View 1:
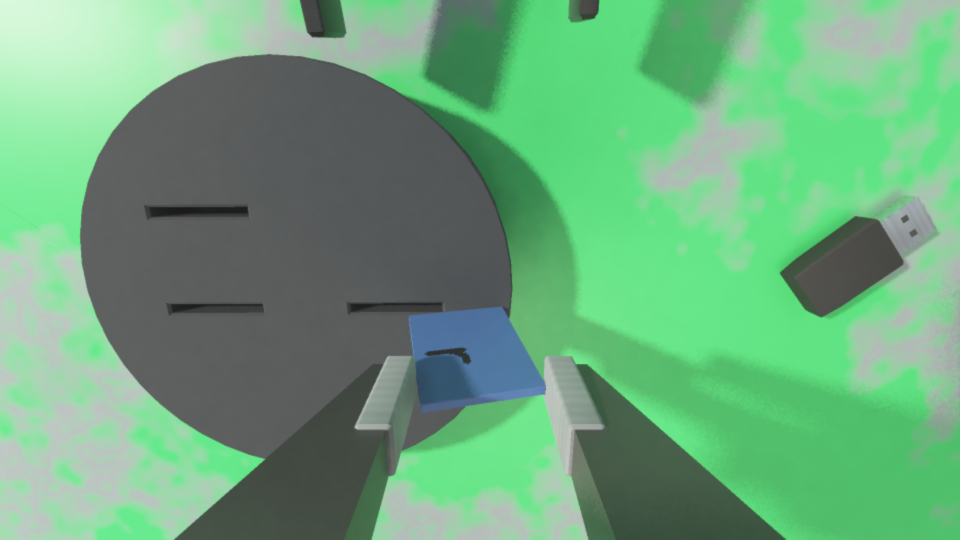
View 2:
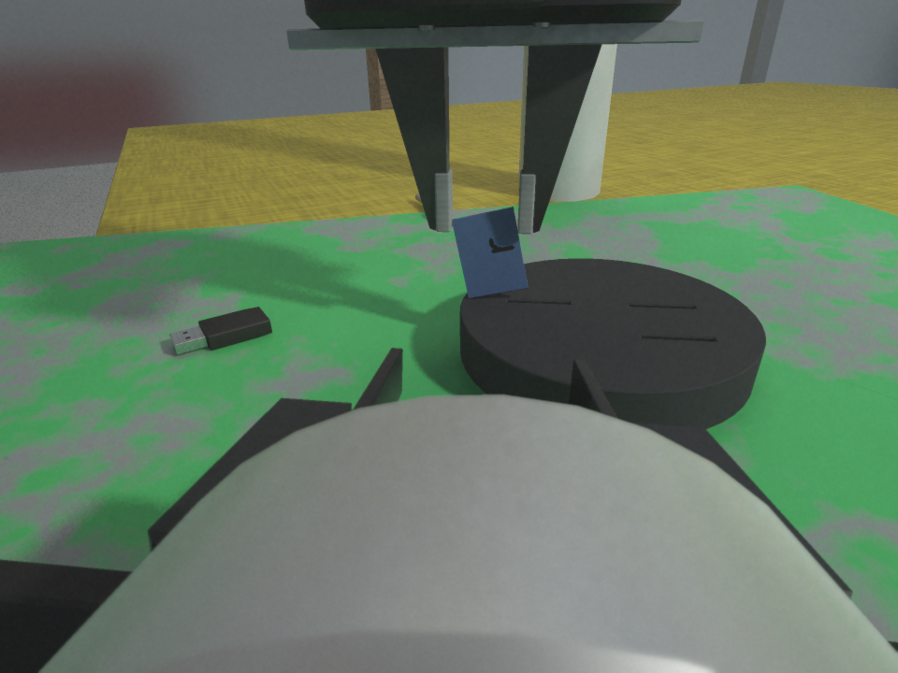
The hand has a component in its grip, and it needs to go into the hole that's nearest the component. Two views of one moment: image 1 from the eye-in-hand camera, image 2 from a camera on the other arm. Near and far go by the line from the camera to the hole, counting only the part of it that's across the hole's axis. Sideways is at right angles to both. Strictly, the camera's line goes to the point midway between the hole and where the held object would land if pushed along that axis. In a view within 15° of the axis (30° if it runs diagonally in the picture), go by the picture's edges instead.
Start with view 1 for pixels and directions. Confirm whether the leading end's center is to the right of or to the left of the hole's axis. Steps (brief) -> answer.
Leading end at (456, 314), hole at (396, 308)
Gap along the axis ≈ 2.9 mm
Pushed straight in, it lands at (457, 310)
Its miss has a component of 58.0 px to the right
Scale that way ≈ 3.81 px/mm
Offset = 58.0 / 3.81 = 15.2 mm
Answer: right
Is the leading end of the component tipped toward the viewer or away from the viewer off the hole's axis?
toward
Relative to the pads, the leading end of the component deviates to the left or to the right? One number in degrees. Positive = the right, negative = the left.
-13
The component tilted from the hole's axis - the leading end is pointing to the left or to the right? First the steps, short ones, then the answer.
Leading end at (456, 314)
30 mm back along its center line: (483, 392)
If it were straight, that would be at (447, 374)
The difference has a component of 41.0 px to the right
At about 5.29 px/mm, that's 41.0 / 5.29 = 7.8 mm
Its back end leans asin(7.8 / 30) = 15° that way, so its leading end points to the left
Answer: left
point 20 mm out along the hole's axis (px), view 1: (377, 341)
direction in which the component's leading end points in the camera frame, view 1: [-0.22, -0.40, 0.89]
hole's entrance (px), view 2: (538, 301)
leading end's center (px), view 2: (498, 292)
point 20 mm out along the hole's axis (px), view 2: (541, 253)
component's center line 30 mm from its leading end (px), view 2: (483, 218)
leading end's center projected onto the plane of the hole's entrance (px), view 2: (497, 299)
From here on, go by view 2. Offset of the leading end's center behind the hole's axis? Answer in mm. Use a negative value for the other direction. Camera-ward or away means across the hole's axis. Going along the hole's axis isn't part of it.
+0.4
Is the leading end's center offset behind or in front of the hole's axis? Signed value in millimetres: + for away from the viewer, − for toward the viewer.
+0.4
